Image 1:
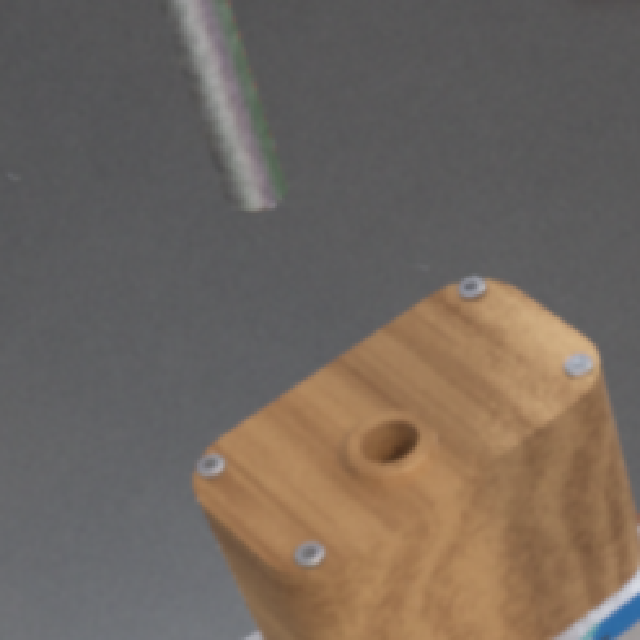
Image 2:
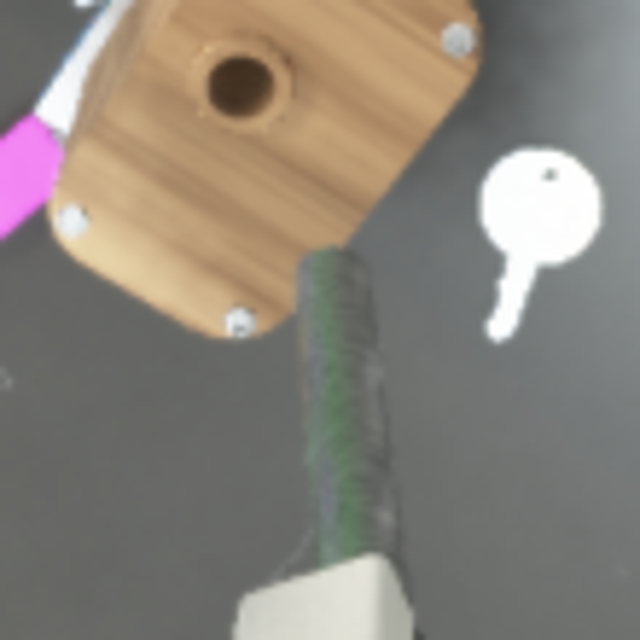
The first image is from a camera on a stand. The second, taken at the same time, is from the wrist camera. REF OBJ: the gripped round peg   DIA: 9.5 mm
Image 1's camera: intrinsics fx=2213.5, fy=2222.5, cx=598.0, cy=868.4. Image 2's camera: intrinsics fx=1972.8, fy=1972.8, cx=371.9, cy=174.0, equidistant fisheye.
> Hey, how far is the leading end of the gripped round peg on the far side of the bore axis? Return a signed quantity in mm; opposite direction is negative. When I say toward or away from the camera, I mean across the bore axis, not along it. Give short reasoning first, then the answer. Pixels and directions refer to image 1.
Image 1: tip at (259, 199), bore at (389, 441)
Image 2: tip at (331, 272), bore at (240, 87)
Let g be the gap along the axis, d the offset away from image 1's camera, and s the offset to the right in image 1
s ≈ -6.0 mm
In image 1 it looks 39.5 mm out along the axis: 0.76 g + 0.66 d + 0.01 s = 39.5
In image 2 it looks 13.1 mm across the axis (right is positive): 0.63 d - 0.77 s = 13.1
Solving: g = 40.4 mm, d = 13.5 mm
Answer: 13.5
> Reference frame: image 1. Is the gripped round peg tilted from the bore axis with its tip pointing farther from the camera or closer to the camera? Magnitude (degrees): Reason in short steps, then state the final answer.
Tip at (259, 199)
20 mm back along its center line: (217, 73)
If it were straight, that would be at (215, 84)
The difference has a component of 12.0 px farther from the camera
At about 3.95 px/mm, that's 12.0 / 3.95 = 3.0 mm
Its tail end leans asin(3.0 / 20) = 9° that way, so its tip points closer to the camera
Answer: 9° closer
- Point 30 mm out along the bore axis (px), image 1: (337, 295)
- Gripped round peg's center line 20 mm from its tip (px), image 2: (341, 375)
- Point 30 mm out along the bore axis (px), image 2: (232, 178)
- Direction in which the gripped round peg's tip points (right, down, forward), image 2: [-0.08, -0.55, 0.83]
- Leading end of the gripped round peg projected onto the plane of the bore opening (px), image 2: (328, 137)
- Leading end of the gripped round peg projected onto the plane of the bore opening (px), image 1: (335, 403)
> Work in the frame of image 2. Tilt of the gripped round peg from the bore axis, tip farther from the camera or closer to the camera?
Closer
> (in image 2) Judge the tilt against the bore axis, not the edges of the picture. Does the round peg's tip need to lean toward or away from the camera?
It needs to lean away from the camera.
